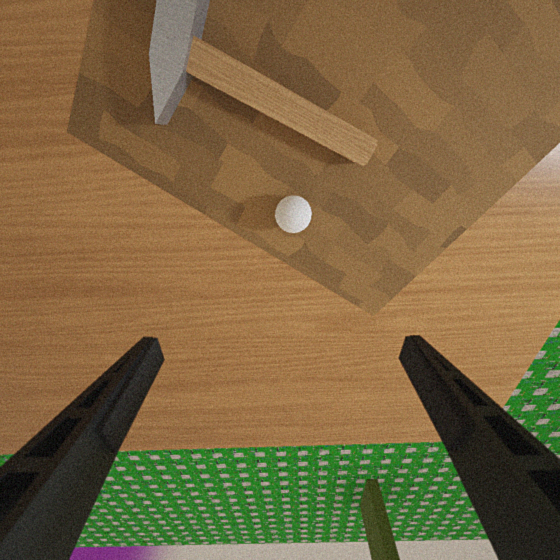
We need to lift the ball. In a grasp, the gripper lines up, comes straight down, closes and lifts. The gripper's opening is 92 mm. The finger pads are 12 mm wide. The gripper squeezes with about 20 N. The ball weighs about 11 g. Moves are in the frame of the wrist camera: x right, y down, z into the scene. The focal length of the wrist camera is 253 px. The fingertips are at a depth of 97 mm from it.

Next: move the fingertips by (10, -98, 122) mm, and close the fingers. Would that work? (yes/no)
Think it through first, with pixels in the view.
Open fingertips: (238, 197) and (344, 196)
Their height above the table: 21 mm
Way in: clear.
The fingers overlap it by 8 mm from their tips.
They meet a corner or a slope.
That's too steep for friction to hold.
Answer: no
